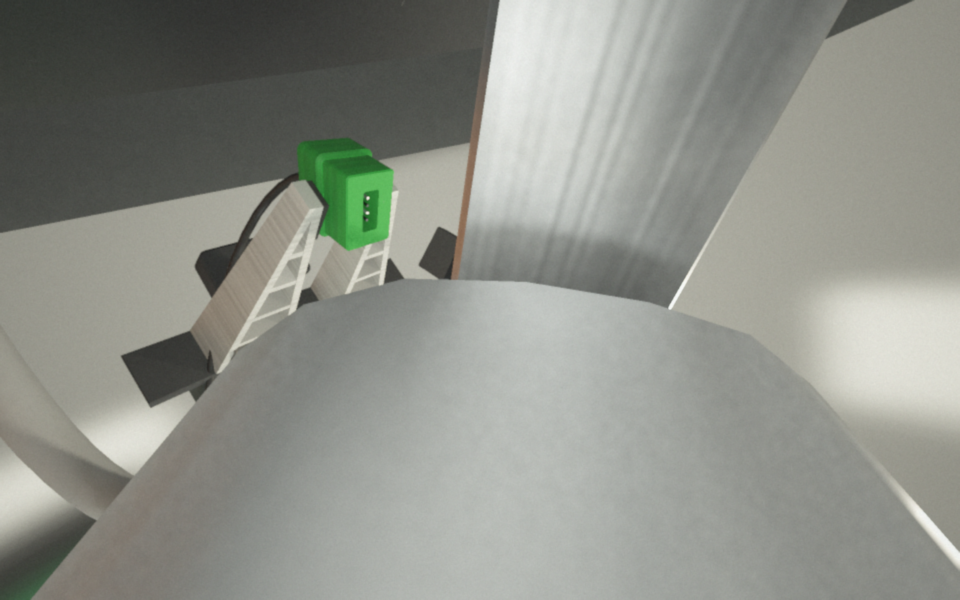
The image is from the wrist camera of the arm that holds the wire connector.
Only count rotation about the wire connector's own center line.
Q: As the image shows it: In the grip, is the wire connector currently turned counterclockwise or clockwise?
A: clockwise
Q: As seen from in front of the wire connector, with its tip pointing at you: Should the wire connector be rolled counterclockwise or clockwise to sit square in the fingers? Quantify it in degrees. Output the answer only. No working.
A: clockwise, 30 degrees
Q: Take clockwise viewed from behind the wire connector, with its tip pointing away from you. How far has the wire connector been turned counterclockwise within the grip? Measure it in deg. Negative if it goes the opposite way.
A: -30
